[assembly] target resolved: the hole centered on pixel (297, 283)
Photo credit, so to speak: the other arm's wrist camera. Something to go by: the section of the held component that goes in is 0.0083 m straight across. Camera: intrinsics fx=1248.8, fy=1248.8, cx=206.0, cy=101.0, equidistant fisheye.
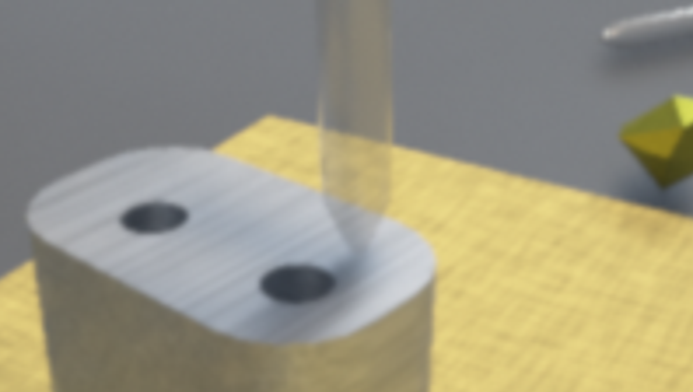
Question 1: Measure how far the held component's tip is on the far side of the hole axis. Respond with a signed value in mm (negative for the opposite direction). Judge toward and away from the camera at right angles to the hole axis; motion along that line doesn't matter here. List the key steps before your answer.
Tip at [357, 250], hole at [297, 283]
Gap along the axis ≈ 1.1 mm
Pushed straight in, it lands at [357, 258]
Its miss has a component of 24.0 px away from the camera
Scale that way ≈ 4.32 px/mm
Offset = 24.0 / 4.32 = 5.6 mm
Answer: 5.6
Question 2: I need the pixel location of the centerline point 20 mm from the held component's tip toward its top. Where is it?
[355, 97]
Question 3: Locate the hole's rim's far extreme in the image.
[297, 263]
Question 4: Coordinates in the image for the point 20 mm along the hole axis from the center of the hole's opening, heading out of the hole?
[292, 126]
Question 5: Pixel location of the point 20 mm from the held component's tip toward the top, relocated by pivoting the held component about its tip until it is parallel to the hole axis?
[357, 95]
